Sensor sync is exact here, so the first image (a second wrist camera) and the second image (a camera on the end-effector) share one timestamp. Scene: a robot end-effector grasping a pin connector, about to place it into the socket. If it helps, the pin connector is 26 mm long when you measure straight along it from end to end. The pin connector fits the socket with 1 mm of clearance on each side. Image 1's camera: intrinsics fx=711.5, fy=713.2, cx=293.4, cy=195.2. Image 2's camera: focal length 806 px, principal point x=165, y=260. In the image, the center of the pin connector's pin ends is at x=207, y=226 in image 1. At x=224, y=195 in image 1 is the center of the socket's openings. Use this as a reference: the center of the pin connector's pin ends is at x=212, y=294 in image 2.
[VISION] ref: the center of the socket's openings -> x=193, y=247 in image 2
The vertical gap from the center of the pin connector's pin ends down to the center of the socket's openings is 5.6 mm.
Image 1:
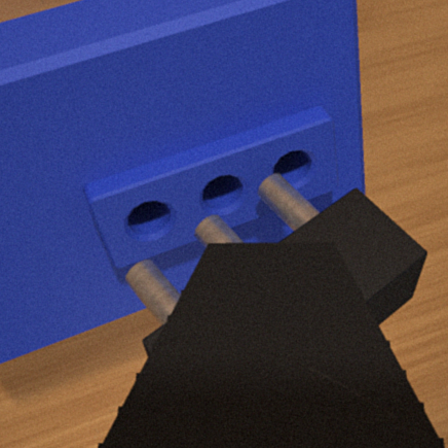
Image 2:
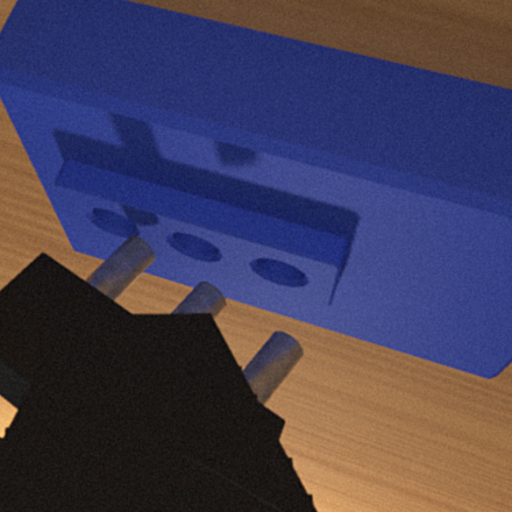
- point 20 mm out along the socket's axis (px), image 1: x=270, y=282
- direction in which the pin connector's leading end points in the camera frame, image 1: [-0.65, -0.63, 0.43]
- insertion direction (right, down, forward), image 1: [-0.38, -0.60, 0.70]
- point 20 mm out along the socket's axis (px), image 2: x=141, y=383
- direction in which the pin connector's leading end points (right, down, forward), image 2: [0.62, -0.63, 0.47]
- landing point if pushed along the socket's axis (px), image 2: x=225, y=257
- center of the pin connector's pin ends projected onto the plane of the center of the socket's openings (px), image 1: x=196, y=203
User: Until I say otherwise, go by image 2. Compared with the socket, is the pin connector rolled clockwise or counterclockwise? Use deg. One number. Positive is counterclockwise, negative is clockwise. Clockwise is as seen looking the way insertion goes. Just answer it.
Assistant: 0
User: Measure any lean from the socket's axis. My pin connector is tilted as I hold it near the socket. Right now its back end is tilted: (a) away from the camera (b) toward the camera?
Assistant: b
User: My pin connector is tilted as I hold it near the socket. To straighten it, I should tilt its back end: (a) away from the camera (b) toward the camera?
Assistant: a
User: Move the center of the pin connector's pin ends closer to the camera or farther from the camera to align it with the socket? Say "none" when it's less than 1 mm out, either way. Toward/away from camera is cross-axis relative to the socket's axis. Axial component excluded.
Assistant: none
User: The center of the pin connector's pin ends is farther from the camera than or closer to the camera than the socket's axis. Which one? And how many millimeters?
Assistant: 0.6 mm closer
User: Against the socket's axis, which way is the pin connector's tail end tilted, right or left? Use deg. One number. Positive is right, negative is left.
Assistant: -19
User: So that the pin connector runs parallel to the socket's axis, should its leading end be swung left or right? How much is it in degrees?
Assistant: 19 deg left
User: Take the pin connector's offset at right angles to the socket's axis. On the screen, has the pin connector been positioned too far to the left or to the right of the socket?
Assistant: It has been positioned too far to the right.
